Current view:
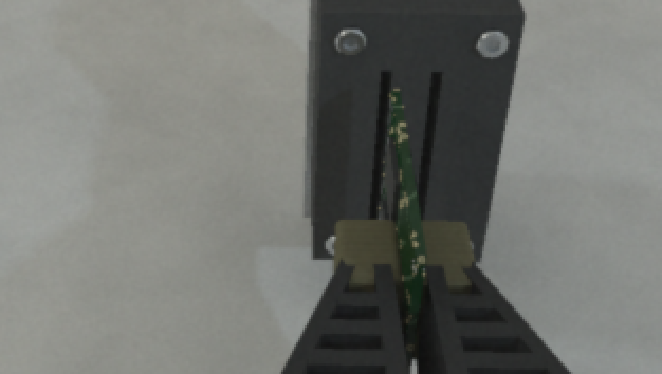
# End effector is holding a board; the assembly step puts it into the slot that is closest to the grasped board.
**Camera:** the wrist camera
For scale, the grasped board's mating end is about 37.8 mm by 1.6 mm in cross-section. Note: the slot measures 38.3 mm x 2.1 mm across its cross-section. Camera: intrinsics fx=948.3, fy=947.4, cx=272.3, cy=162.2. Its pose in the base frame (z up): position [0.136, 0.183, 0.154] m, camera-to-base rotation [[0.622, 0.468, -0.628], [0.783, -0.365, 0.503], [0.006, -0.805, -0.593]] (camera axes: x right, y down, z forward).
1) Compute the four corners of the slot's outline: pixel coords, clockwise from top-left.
(381, 71), (392, 71), (377, 225), (367, 225)
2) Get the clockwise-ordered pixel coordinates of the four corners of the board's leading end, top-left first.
(391, 89), (399, 89), (384, 247), (376, 247)
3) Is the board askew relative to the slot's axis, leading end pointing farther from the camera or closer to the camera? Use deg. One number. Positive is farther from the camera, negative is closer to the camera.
0
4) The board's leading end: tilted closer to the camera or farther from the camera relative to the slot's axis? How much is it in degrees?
0 deg
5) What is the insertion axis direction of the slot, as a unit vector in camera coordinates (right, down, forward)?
[0.02, -0.59, 0.80]
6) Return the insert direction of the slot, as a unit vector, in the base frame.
[-0.77, 0.64, 0.00]
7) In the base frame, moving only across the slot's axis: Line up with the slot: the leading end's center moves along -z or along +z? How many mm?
2.7 mm -z
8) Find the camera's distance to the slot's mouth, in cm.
19.3 cm
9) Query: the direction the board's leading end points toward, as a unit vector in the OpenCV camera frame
[0.02, -0.59, 0.80]
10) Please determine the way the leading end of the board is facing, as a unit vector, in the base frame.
[-0.77, 0.64, 0.00]
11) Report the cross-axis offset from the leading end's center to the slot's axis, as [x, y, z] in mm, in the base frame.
[-0.4, -0.5, -2.7]
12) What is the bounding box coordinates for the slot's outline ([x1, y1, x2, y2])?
[367, 71, 392, 225]
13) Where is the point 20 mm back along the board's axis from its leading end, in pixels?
(396, 242)
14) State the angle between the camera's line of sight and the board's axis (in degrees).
37
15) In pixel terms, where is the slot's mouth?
(379, 152)
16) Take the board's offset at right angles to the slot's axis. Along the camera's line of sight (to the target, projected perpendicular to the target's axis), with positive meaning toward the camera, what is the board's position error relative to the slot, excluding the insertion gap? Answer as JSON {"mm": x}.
{"mm": 2.6}
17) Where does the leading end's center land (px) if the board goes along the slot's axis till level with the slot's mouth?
(383, 141)
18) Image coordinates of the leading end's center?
(387, 173)
